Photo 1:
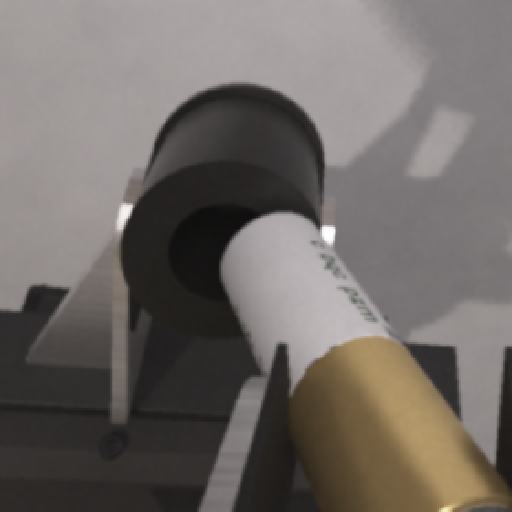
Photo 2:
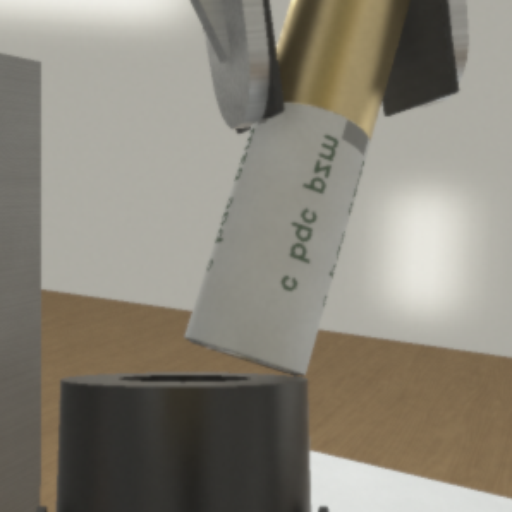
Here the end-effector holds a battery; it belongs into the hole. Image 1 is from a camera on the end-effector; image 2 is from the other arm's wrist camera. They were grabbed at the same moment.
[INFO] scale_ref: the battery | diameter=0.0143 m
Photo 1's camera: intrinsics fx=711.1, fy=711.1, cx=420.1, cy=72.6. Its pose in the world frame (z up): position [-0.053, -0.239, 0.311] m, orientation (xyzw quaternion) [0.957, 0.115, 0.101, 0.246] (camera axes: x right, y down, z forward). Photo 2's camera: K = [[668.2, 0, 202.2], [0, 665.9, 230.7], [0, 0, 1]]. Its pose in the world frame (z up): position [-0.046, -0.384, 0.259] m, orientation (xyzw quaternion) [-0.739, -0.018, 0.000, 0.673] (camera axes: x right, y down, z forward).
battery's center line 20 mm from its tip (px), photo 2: x=291, y=196
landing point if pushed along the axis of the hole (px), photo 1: x=273, y=252
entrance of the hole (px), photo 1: x=224, y=252
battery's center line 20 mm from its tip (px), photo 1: x=323, y=346
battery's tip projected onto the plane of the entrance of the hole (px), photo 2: x=243, y=377
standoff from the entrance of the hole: 0.2 cm

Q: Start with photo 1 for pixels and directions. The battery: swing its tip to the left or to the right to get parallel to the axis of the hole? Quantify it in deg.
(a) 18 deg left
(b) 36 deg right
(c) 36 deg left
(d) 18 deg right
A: d

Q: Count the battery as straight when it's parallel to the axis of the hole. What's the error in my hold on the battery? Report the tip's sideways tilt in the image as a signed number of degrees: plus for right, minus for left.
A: -18°
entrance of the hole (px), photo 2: x=184, y=378
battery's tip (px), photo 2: x=243, y=359
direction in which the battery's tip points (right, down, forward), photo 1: [-0.46, -0.27, 0.85]
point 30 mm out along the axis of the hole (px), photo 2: x=185, y=121
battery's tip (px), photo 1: x=273, y=259

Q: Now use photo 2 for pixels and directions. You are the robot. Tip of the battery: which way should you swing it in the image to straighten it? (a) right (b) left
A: a

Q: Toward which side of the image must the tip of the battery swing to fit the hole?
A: Right
